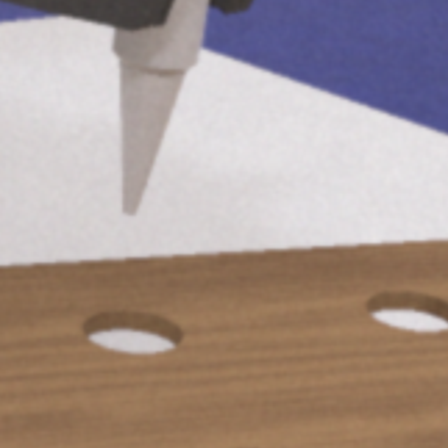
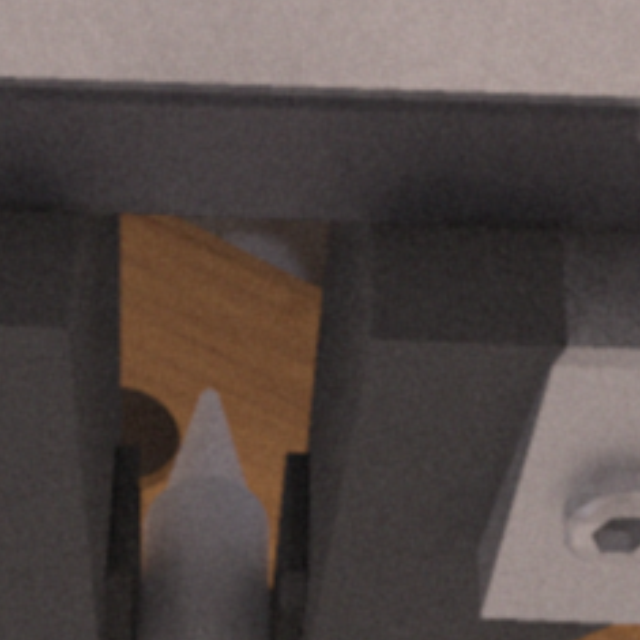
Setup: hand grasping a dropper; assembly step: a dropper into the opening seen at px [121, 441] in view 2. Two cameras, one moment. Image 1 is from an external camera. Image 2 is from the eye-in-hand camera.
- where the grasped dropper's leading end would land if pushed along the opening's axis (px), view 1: (121, 284)
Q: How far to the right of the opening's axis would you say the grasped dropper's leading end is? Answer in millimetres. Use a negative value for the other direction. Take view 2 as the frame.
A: +6.4
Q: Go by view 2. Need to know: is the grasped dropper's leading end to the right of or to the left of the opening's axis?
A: right
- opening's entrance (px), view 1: (133, 331)
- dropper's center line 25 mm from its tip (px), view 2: (204, 601)
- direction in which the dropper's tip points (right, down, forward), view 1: [-0.19, 0.92, 0.34]
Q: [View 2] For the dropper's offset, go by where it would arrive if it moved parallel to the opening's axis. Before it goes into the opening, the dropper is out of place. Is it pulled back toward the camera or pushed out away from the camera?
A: Pulled back
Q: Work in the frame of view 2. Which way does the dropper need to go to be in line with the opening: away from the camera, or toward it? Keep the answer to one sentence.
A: It needs to go away from the camera.
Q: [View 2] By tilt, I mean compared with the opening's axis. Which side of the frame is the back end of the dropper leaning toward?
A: Right
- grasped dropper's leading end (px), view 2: (209, 398)
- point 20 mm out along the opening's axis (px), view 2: (96, 582)
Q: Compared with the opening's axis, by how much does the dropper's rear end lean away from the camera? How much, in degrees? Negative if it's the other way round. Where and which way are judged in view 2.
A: +1
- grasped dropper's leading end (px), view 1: (129, 212)
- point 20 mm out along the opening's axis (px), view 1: (153, 142)
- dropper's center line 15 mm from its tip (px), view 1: (151, 74)
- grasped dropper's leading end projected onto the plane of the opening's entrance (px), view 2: (215, 346)
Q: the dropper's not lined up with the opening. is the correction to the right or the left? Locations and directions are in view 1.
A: to the right
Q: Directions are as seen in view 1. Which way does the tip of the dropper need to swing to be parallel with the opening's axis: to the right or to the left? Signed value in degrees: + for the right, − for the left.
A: +3
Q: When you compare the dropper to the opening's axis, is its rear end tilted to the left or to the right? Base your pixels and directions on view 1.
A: right
